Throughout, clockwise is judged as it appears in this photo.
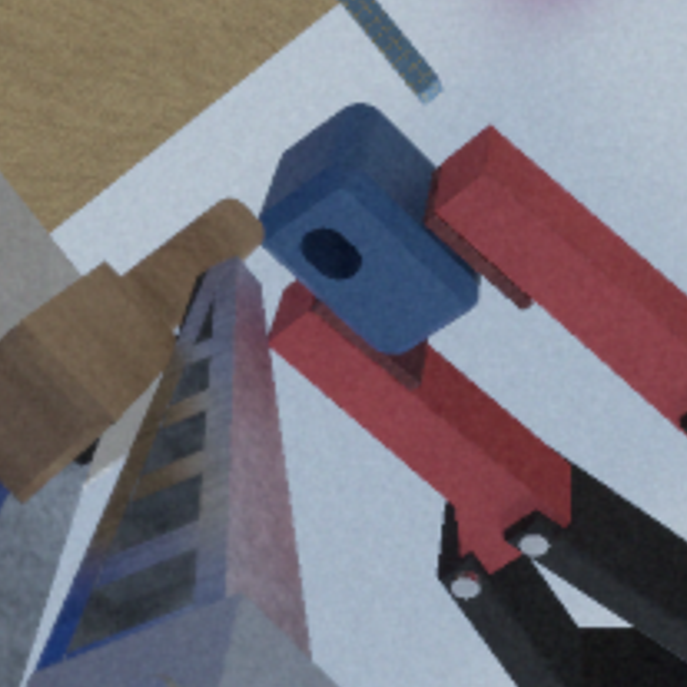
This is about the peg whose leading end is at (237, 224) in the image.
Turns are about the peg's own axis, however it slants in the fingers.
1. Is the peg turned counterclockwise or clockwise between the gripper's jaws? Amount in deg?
15° counterclockwise
